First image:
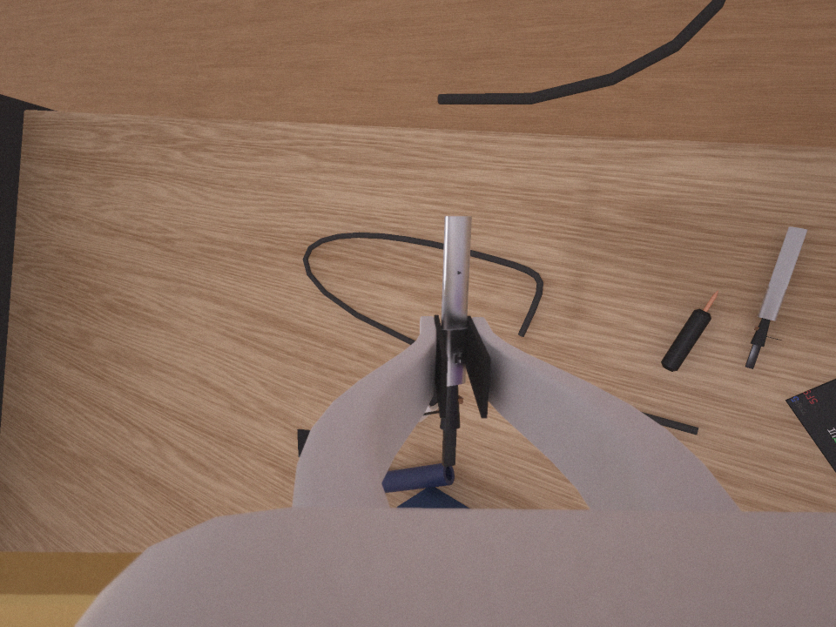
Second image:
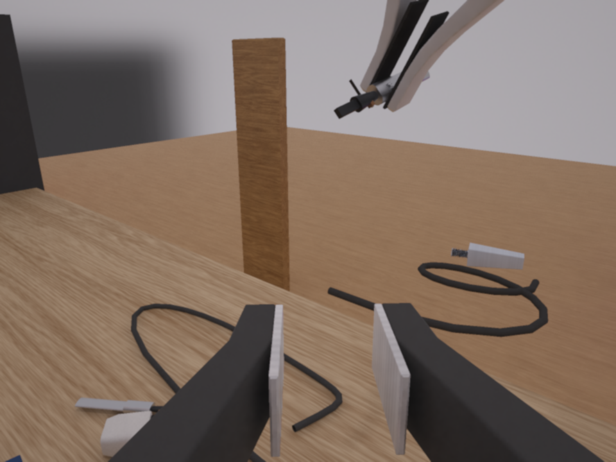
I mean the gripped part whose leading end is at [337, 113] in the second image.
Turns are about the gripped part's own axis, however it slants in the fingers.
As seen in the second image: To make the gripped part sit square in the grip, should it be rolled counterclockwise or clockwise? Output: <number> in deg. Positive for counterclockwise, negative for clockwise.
23
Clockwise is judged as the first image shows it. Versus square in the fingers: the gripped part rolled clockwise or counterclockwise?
counterclockwise
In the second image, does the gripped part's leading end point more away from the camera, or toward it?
toward
